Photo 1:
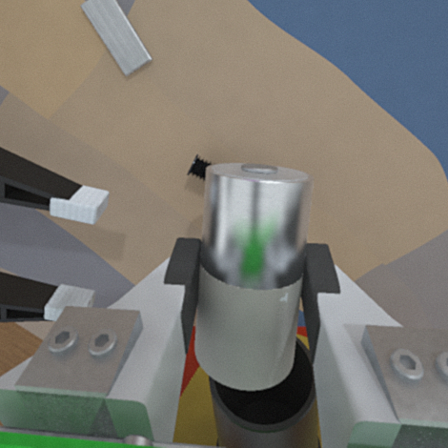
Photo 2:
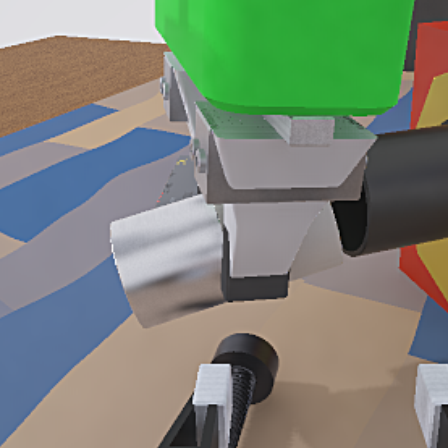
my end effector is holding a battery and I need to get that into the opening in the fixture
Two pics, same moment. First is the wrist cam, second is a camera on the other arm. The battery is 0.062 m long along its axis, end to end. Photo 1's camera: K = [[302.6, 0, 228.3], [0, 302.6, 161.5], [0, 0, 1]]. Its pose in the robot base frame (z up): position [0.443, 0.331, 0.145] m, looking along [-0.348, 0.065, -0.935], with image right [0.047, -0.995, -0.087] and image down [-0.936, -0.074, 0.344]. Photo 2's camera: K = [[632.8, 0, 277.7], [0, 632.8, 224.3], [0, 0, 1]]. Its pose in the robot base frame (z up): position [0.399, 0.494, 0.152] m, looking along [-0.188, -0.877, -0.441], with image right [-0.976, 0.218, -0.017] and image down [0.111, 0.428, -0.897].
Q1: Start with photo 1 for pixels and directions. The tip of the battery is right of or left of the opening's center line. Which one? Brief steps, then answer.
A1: Tip at [243, 348], opening at [262, 368]
Gap along the axis ≈ 8.6 mm
Pushed straight in, it lands at [245, 366]
Its miss has a component of 16.4 px left
Scale that way ≈ 2.9 px/mm
Offset = 16.4 / 2.9 = 5.7 mm
So: Left

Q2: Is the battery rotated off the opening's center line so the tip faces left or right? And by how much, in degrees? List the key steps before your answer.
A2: Tip at [243, 348]
50 mm back along its center line: [256, 204]
If it were straight, that would be at [230, 218]
The difference has a component of 27.1 px right
At about 3.35 px/mm, that's 27.1 / 3.35 = 8.1 mm
Its tail end leans asin(8.1 / 50) = 9° that way, so its tip points left
So: Left, 9°

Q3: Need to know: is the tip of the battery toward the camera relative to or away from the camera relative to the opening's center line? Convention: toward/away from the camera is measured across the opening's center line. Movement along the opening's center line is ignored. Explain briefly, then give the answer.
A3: Photo 1: tip at [243, 348], opening at [262, 368]
Photo 2: tip at [324, 212], opening at [342, 199]
Let g be the gap along the axis, d the offset away from photo 1's camera, and s the offset to the right in photo 1
s ≈ -5.7 mm
In photo 1 it looks 5.9 mm out along the axis: 0.58 g + 0.81 d + 0.03 s = 5.9
In photo 2 it looks 5.9 mm out along the axis: 0.91 g + 0.14 d + 0.38 s = 5.9
Solving: g = 8.7 mm, d = 1.3 mm
So: Away

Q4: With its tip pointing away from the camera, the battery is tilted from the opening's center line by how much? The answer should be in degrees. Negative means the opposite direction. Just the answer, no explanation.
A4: -12
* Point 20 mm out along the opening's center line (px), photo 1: [258, 324]
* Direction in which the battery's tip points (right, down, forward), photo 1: [-0.07, 0.99, 0.13]
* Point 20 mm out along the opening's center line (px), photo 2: [282, 209]
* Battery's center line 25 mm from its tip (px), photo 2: [245, 238]
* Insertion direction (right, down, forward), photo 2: [0.94, -0.17, 0.31]
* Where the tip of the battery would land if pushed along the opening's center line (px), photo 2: [350, 208]

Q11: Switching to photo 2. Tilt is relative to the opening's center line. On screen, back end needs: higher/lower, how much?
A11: Higher, 8°

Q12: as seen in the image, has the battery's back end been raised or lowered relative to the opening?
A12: it's been lowered.
